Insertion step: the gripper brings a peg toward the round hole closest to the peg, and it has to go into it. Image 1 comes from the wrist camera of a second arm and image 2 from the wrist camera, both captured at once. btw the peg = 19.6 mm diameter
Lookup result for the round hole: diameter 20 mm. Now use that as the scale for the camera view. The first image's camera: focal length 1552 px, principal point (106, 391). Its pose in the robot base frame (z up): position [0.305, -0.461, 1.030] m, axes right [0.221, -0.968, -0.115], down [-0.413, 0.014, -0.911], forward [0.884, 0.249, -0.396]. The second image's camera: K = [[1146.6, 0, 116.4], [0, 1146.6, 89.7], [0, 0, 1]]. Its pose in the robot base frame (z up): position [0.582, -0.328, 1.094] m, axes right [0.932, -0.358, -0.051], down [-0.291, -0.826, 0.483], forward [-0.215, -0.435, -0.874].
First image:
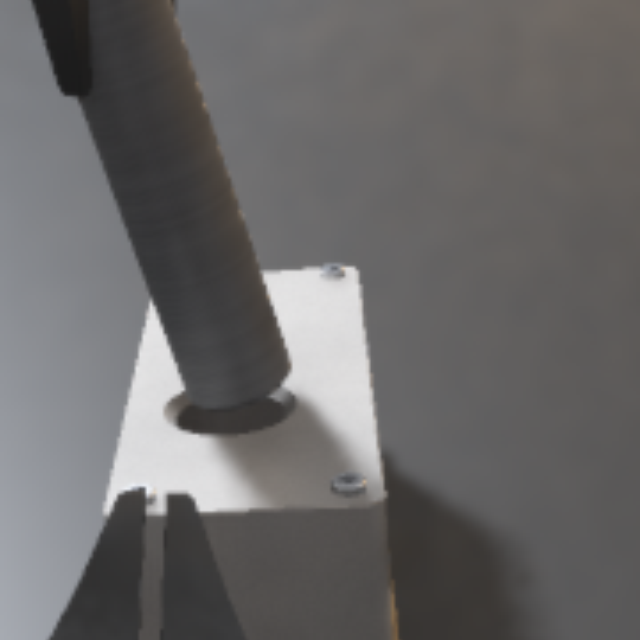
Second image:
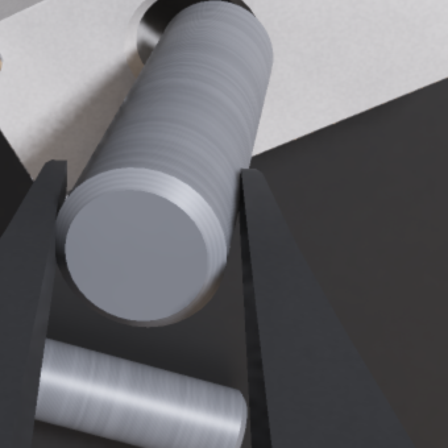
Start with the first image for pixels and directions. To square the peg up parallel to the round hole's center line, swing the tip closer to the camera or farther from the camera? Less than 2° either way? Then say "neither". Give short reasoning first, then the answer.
If it were straight, the peg would be seen about 66° from end-on
It's seen about 65° from end-on
Its rear end leans 66 - 65 = 1° closer to the camera, so its tip points farther from the camera
=> neither
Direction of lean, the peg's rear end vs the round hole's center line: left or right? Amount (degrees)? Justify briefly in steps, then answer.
Tip at (242, 388)
50 mm back along its center line: (152, 132)
If it were straight, that would be at (218, 115)
The difference has a component of 66.5 px left
At about 6.0 px/mm, that's 66.5 / 6.0 = 11.1 mm
Its rear end leans asin(11.1 / 50) = 13° that way, so its tip points right
=> 13° left
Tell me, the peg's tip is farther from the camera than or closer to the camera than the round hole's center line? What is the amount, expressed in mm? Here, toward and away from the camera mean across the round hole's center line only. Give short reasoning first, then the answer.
The first image: tip at (242, 388), round hole at (229, 406)
The second image: tip at (216, 53), round hole at (193, 45)
Let g be the gap along the axis, d the offset away from the first image's camera, and s the offset to the right in the first image
s ≈ 2.5 mm
In the first image it looks 3.1 mm out along the axis: 0.91 g + 0.41 d = 3.1
In the second image it looks 4.1 mm across the axis (right is positive): 0.87 d + 0.48 s = 4.1
Solving: g = 1.9 mm, d = 3.3 mm
=> 3.3 mm farther
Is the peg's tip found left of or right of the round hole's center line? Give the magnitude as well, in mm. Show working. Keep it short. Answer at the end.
Tip at (242, 388), round hole at (229, 406)
Gap along the axis ≈ 1.9 mm
Pushed straight in, it lands at (243, 397)
Its miss has a component of 13.9 px right
Scale that way ≈ 5.59 px/mm
Offset = 13.9 / 5.59 = 2.5 mm
=> 2.5 mm right
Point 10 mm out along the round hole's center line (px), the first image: (225, 355)
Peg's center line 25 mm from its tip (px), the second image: (198, 100)
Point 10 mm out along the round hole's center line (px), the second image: (193, 72)
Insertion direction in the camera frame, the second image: [0.05, -0.48, 0.87]
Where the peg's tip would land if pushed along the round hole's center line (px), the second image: (216, 48)
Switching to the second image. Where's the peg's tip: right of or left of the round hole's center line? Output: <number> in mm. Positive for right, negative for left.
4.1
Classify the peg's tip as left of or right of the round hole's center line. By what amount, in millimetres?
4.1 mm right
